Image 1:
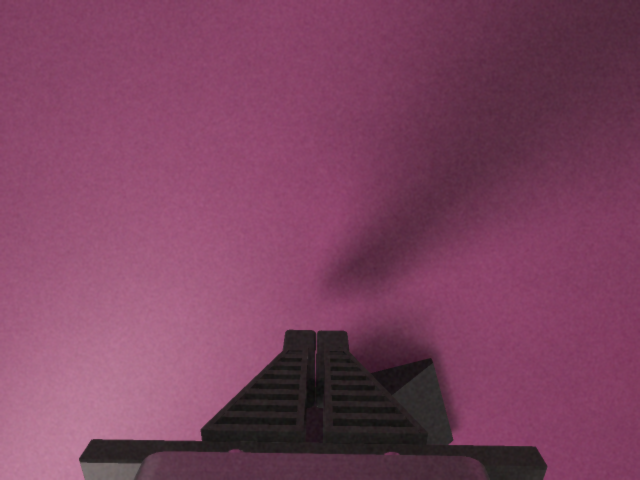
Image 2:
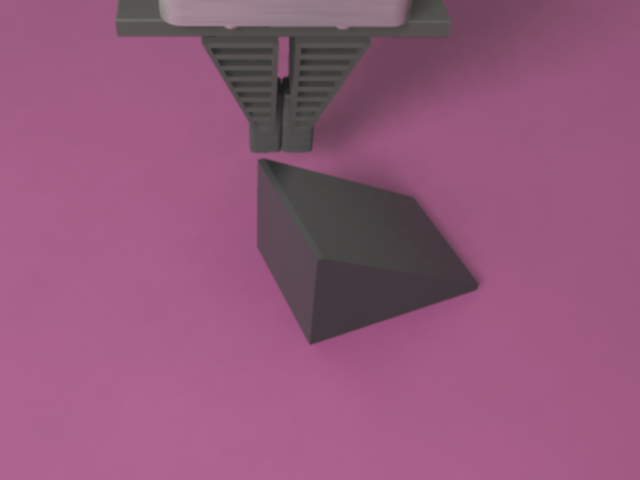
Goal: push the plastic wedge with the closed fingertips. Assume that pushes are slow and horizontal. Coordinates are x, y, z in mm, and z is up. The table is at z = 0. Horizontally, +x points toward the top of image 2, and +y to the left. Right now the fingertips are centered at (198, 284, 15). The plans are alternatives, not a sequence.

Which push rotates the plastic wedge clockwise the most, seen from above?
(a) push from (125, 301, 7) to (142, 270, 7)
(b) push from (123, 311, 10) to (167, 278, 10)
(b)
